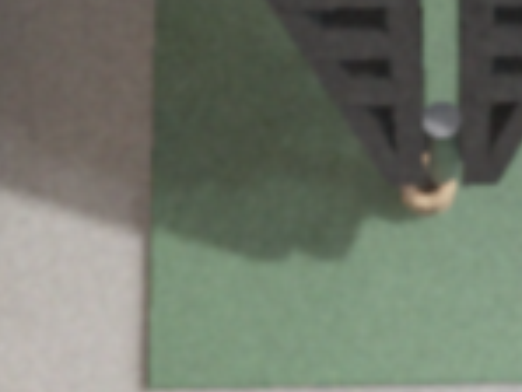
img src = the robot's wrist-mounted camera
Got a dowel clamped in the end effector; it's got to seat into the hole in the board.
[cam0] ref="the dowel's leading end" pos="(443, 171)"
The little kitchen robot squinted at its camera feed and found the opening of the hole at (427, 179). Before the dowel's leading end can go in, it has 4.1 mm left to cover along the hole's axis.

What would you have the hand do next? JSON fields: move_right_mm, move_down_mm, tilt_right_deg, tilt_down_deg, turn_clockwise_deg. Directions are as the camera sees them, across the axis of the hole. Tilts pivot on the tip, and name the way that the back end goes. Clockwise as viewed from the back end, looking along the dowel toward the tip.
{"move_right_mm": -2.4, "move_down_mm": 0.4, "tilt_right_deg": 0, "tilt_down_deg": 0, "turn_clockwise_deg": 0}
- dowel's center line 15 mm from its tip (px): (442, 145)
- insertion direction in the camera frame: [-0.01, 0.11, 0.99]
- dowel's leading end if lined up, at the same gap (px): (427, 173)
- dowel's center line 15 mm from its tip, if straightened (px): (442, 145)
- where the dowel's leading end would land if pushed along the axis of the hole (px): (443, 177)
